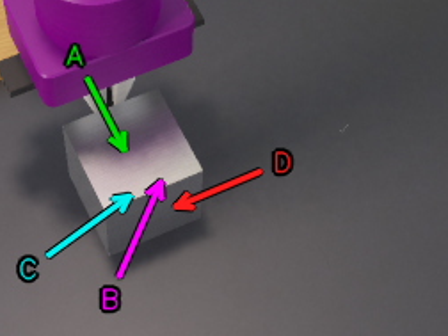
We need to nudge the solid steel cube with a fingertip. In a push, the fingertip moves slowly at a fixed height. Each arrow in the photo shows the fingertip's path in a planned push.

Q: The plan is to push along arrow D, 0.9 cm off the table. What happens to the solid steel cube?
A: It slides, and turns clockwise by about 20° (seen from above).

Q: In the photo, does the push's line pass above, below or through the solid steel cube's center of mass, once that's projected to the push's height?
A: Below it

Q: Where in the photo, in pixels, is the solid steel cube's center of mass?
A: (133, 173)

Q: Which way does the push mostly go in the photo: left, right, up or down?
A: left

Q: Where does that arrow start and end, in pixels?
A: From (259, 171) to (176, 206)
